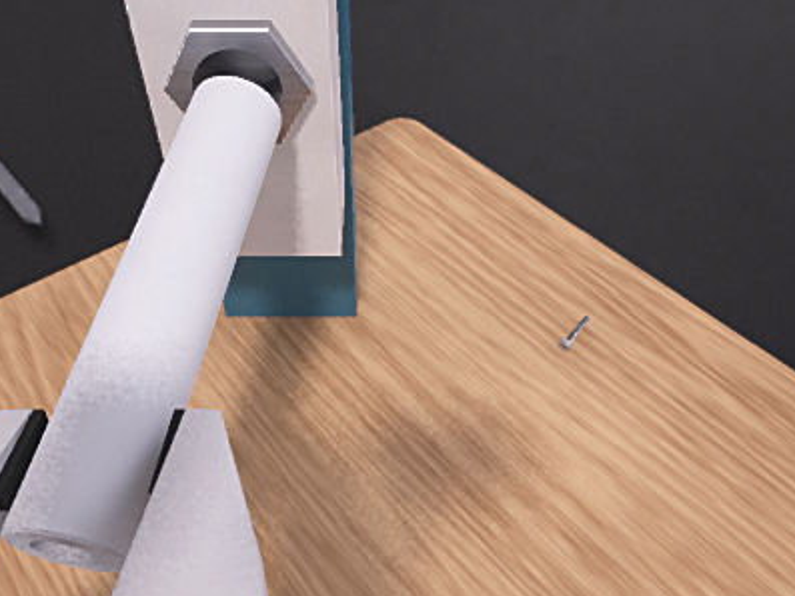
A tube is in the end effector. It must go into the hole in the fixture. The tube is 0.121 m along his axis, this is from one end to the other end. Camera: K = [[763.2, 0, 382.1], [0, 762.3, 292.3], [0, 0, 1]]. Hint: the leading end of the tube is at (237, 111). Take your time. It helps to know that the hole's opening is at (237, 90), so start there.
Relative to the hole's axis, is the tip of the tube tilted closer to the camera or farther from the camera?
Closer

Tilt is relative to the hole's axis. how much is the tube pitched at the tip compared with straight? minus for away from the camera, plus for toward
+12°

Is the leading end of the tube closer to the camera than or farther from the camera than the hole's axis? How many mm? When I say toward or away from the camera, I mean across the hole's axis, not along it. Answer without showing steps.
Farther, 0.8 mm

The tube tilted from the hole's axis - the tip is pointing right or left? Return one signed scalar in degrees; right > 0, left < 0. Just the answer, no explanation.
5
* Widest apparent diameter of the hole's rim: 93 px
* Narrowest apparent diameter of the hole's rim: 77 px
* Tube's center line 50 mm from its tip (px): (182, 255)
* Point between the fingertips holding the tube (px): (112, 417)
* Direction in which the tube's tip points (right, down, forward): [0.16, -0.82, 0.56]
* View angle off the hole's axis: 33 degrees
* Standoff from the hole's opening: 8.9 mm
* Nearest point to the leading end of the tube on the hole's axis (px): (233, 108)
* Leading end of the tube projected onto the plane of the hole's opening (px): (241, 94)
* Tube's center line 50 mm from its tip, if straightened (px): (208, 232)
